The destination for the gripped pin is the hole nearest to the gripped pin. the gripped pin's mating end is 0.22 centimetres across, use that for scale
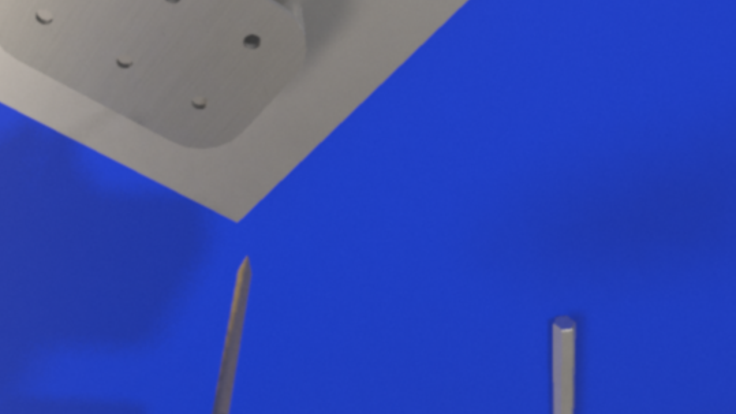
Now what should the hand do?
Swing the gripped pin's rear end 9° to the right, pivoting on its tip. Move the gripped pin 2.0 mm to the right and 2.1 mm further from the camera. Then push it straight in.
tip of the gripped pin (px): (247, 256)
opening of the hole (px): (252, 41)
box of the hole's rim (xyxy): [243, 34, 261, 49]
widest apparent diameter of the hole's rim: 18 px
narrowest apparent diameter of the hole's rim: 15 px
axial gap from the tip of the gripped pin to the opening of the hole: 66.5 mm
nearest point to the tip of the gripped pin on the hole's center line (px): (260, 265)
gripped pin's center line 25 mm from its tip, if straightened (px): (250, 399)
